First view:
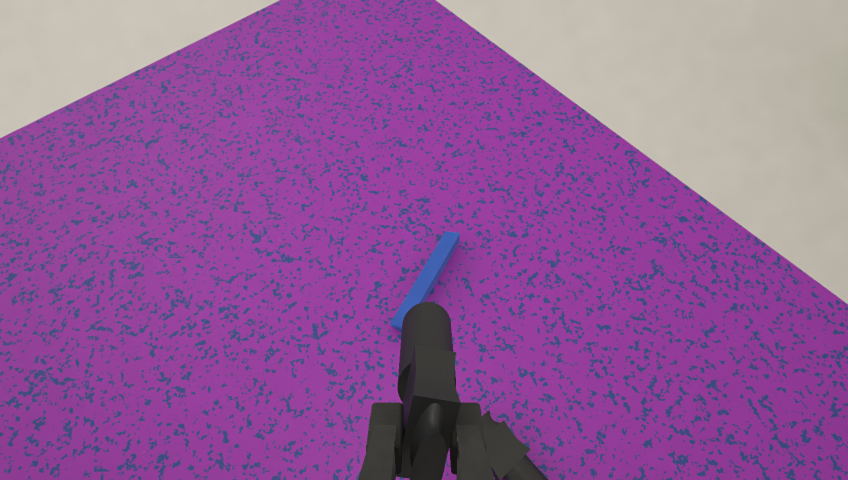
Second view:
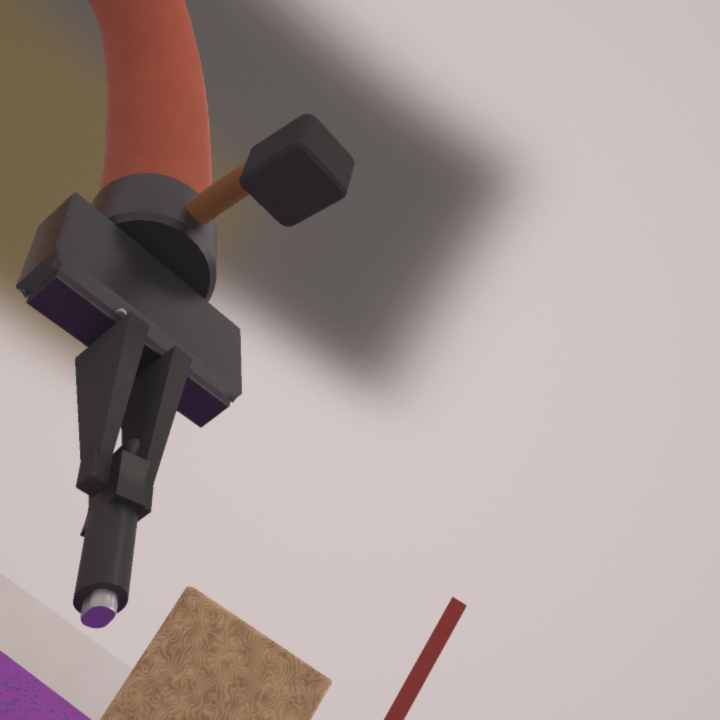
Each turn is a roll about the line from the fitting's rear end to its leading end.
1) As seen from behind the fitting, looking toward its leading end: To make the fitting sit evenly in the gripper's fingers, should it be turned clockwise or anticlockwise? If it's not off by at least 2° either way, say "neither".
Anticlockwise

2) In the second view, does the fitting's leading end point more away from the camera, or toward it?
Toward

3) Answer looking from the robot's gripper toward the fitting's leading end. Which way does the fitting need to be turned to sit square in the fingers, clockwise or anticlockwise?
Anticlockwise

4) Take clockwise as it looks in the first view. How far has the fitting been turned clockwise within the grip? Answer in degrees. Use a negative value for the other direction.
11
